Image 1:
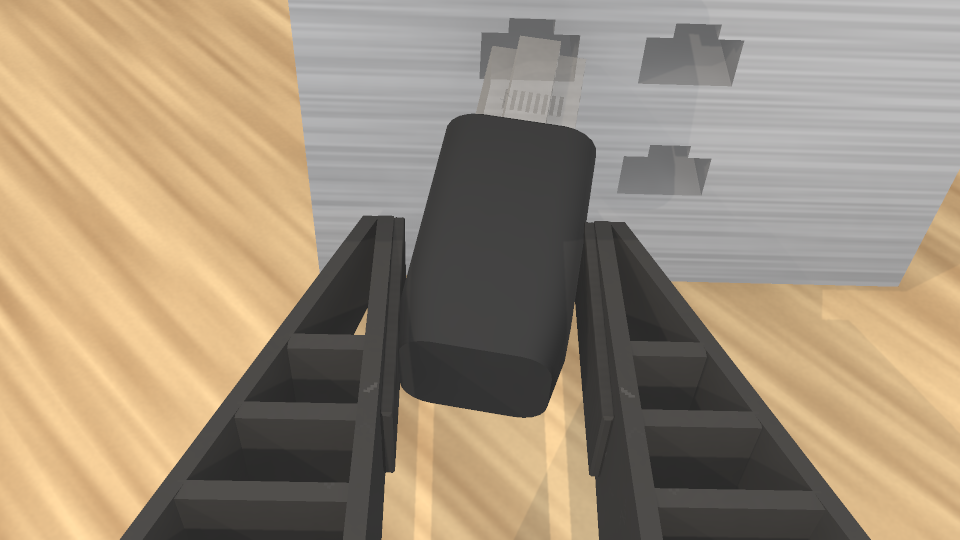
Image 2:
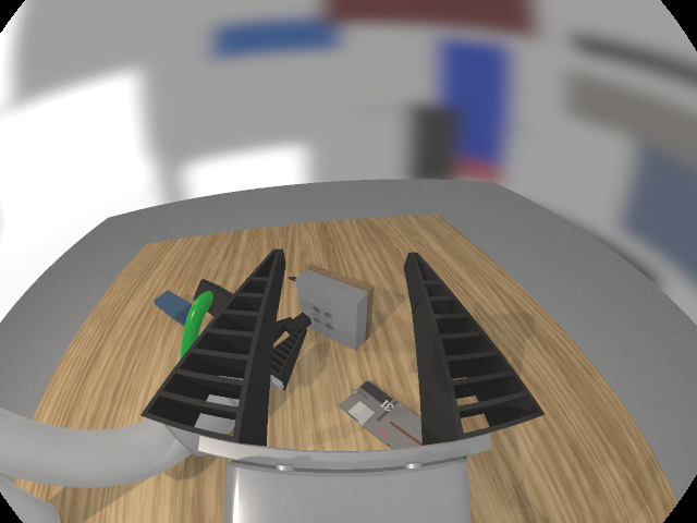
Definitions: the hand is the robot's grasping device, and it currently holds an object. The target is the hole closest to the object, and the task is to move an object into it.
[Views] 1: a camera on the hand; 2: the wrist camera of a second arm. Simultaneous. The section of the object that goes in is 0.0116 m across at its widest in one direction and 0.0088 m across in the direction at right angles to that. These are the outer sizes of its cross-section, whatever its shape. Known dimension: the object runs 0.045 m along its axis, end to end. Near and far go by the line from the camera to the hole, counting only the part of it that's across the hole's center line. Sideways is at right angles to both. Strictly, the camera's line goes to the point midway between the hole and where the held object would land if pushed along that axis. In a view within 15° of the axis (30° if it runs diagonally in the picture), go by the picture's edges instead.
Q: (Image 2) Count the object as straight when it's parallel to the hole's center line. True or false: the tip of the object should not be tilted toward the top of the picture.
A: False

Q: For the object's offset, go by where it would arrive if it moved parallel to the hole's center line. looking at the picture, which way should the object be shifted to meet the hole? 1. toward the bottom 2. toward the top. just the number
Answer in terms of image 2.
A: 2

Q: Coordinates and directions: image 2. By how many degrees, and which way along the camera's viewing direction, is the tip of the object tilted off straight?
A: 10° toward the camera

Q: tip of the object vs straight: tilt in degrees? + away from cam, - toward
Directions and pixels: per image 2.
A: -10°
